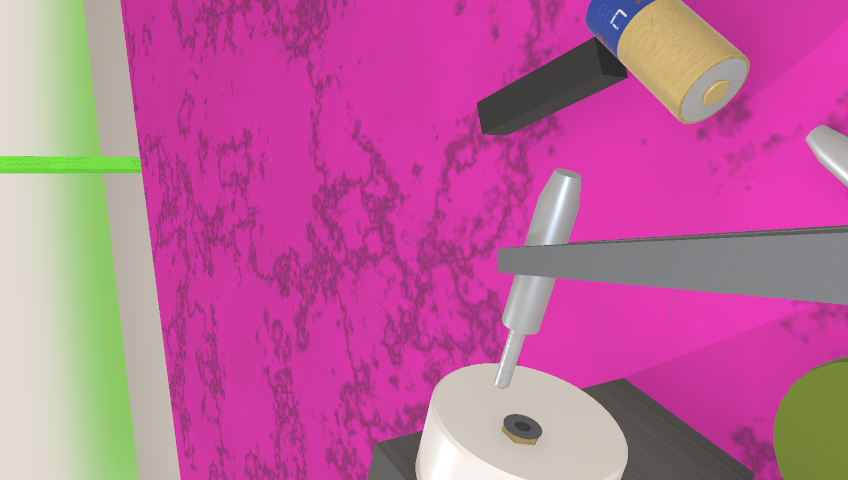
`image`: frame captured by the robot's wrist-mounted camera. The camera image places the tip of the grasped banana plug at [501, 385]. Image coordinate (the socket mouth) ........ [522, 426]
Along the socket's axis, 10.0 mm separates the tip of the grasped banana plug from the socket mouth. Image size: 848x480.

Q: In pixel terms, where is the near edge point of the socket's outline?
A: [521, 431]

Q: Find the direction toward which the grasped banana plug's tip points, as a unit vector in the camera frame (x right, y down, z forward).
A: [-0.22, 0.90, 0.37]

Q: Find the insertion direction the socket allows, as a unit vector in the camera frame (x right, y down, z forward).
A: [-0.20, 0.91, 0.36]

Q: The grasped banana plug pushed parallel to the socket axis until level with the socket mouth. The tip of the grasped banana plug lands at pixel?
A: [491, 417]

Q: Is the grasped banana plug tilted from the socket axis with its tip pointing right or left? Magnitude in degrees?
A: left, 1°

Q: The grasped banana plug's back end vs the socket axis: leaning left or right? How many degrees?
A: right, 1°

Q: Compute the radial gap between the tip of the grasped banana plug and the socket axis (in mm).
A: 8.2 mm
